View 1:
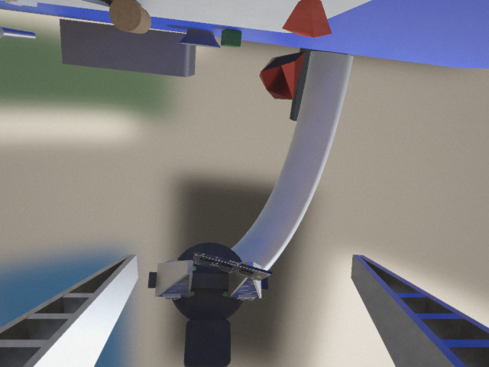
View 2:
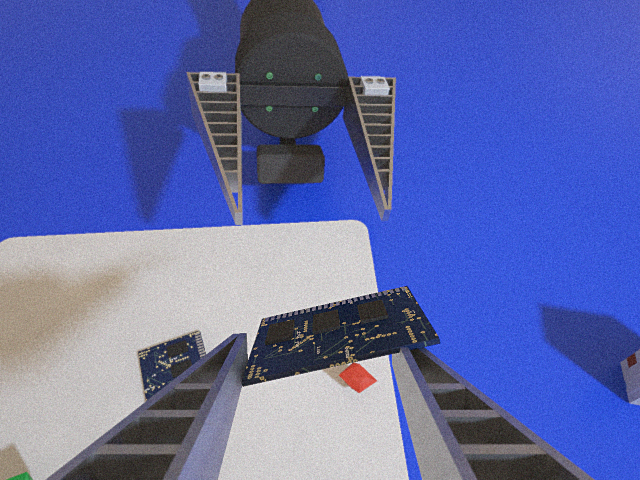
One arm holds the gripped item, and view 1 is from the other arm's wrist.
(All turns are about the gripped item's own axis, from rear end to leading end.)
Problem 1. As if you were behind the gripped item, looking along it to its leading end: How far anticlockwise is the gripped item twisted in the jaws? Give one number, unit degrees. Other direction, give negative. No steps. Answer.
13
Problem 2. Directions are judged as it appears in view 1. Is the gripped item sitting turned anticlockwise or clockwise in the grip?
clockwise
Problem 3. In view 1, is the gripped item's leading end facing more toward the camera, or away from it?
toward
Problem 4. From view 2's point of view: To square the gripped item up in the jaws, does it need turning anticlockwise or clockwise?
clockwise
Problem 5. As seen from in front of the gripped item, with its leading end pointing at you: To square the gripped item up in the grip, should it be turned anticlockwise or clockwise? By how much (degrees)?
anticlockwise, 13°
